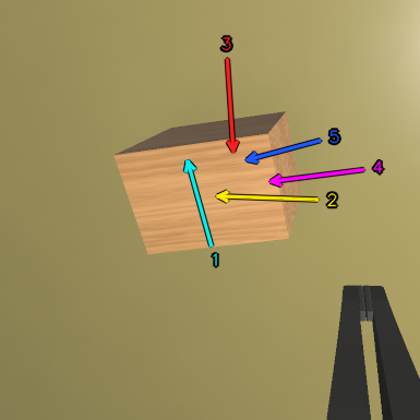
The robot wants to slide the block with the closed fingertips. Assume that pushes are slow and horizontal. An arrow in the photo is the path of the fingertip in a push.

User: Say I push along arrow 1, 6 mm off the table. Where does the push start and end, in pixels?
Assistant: From [211, 245] to [187, 161]

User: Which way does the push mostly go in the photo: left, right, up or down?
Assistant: up

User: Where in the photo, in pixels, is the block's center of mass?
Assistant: [223, 176]

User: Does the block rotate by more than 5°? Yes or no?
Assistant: Yes
